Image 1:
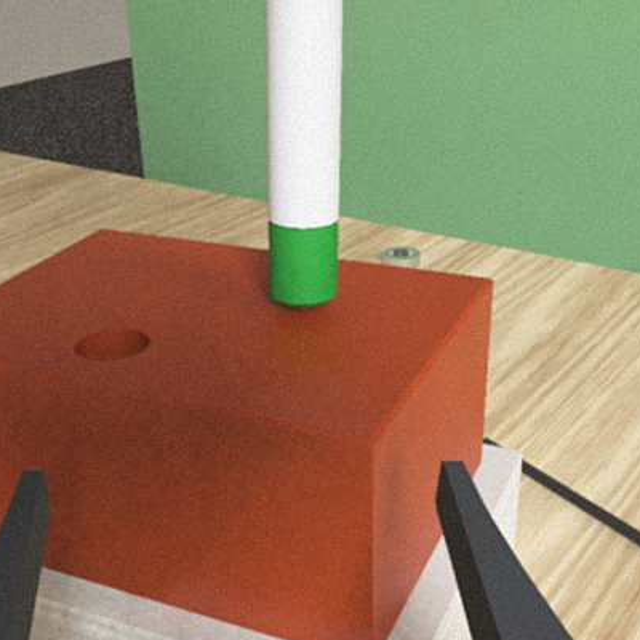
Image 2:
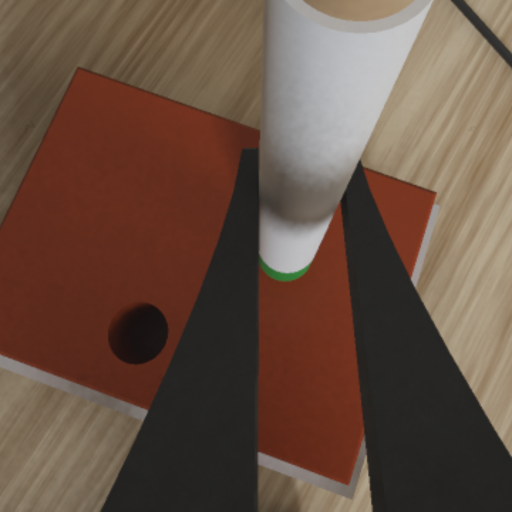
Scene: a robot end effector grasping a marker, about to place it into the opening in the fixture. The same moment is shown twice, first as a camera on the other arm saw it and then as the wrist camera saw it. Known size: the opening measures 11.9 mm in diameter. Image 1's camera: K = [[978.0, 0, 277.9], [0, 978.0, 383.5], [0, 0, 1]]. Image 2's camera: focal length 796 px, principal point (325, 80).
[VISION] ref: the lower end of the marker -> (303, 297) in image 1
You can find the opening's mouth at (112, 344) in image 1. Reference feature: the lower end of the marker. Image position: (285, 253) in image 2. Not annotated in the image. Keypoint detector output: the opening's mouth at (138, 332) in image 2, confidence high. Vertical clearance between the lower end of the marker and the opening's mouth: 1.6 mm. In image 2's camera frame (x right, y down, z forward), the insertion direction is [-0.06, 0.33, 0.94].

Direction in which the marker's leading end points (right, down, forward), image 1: [0.01, 0.90, 0.44]
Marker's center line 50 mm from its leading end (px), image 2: (297, 200)
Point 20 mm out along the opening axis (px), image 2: (119, 329)
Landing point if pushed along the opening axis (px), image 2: (284, 254)
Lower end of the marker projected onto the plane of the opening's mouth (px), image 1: (303, 306)
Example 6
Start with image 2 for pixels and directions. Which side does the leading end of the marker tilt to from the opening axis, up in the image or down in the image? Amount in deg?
Down, 2 degrees
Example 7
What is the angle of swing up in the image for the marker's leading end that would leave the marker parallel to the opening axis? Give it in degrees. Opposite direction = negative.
2
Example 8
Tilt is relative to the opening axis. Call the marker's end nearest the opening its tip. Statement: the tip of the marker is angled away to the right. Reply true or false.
false
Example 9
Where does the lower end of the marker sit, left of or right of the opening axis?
Right
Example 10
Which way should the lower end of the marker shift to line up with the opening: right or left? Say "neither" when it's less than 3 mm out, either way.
Left
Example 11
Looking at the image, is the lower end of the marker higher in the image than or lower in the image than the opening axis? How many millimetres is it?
Higher, 15.5 mm
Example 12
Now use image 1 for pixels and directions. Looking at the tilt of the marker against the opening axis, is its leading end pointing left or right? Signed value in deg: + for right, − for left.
-2
